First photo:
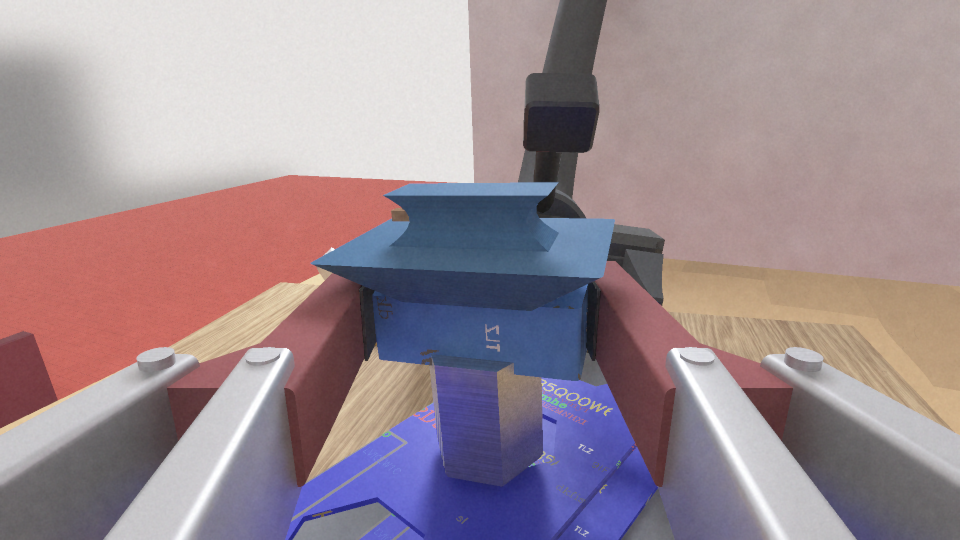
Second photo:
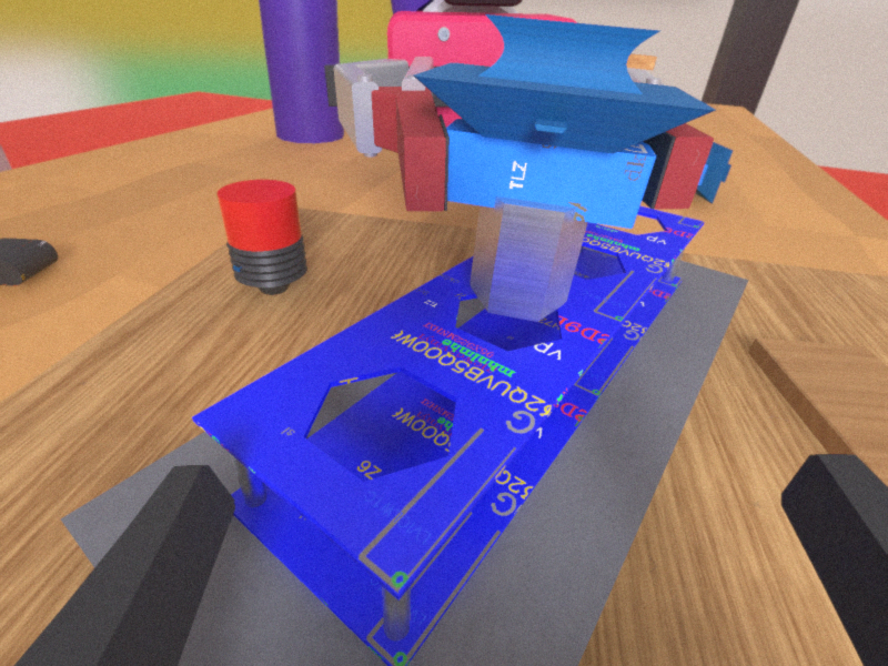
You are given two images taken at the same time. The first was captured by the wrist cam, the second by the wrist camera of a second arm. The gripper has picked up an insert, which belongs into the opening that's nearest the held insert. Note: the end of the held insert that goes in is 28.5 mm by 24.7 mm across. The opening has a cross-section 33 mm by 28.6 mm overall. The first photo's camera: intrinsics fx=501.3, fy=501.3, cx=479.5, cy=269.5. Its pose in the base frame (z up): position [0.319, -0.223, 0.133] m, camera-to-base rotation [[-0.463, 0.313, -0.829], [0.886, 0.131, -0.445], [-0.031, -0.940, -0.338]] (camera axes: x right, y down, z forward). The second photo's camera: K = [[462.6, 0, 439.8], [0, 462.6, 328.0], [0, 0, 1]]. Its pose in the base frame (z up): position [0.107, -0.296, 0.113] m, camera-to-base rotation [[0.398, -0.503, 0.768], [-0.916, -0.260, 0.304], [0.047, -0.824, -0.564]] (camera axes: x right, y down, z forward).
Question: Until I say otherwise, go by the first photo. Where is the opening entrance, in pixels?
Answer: [502, 433]
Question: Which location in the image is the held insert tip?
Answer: [488, 449]
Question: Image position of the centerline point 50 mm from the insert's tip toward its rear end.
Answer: [476, 267]
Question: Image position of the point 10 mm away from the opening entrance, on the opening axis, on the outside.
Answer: [502, 402]
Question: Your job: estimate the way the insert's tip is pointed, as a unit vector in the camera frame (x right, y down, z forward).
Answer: [0.06, 0.94, 0.34]
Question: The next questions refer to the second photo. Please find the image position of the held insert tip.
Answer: [516, 296]
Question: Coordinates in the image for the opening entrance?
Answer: [508, 316]
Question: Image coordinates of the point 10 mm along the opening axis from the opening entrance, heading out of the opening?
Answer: [513, 285]
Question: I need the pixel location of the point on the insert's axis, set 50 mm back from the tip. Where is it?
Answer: [552, 112]
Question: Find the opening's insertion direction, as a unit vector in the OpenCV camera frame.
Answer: [-0.05, 0.82, 0.56]
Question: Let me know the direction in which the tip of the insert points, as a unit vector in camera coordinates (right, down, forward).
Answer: [-0.08, 0.82, 0.56]
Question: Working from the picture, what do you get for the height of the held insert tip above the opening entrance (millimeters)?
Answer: 1.6 mm
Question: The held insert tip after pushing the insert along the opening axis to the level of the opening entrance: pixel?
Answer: [515, 301]
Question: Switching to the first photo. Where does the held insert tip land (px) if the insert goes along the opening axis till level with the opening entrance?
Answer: [488, 454]
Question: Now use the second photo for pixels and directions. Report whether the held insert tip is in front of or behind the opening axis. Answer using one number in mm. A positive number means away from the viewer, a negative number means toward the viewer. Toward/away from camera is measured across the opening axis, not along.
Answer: 9.0
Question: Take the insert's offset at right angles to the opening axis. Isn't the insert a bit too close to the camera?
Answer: No
